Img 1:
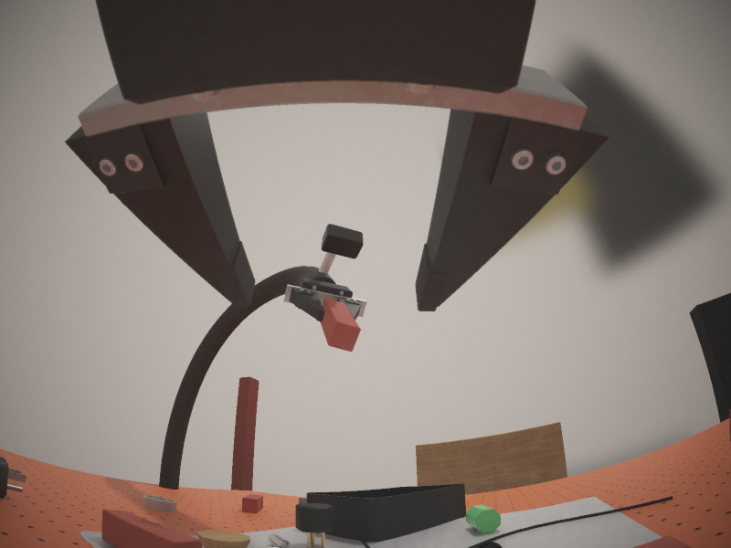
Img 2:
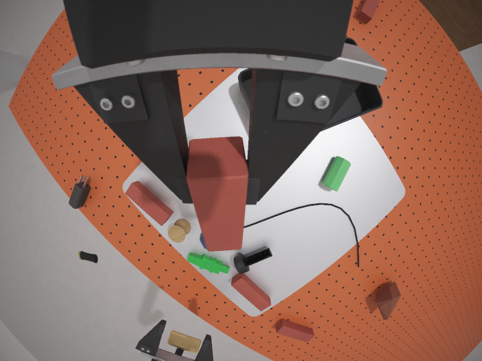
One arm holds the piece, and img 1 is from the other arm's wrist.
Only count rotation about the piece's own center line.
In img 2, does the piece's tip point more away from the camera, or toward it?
Away
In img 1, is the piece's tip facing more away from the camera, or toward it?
Toward
